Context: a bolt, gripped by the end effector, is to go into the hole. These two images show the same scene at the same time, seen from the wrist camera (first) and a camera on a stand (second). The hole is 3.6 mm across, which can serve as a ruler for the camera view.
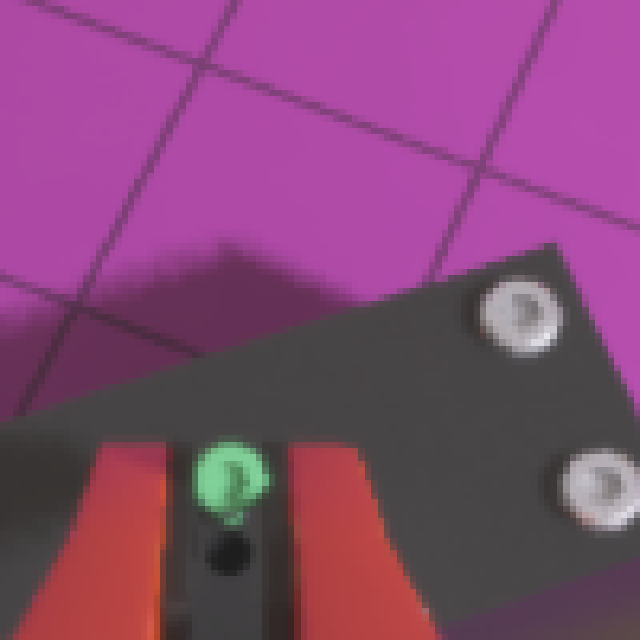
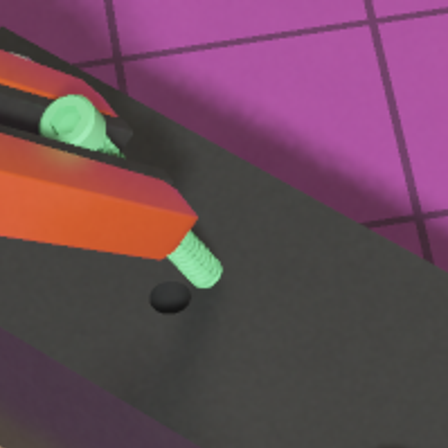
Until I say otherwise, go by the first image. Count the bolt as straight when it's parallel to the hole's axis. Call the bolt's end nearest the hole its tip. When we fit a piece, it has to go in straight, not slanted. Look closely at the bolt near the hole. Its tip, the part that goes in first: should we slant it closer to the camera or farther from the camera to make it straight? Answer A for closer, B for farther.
A
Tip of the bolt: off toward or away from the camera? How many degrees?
Away, 21°
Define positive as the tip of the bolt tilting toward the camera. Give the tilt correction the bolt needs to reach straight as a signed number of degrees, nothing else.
21
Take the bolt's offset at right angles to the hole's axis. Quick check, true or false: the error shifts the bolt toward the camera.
False
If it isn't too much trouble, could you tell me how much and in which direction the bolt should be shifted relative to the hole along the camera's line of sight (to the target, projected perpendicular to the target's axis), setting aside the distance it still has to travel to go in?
4 mm toward the camera
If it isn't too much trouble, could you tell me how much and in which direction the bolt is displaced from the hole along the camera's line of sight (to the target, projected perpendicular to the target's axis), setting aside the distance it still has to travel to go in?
4 mm away from the camera
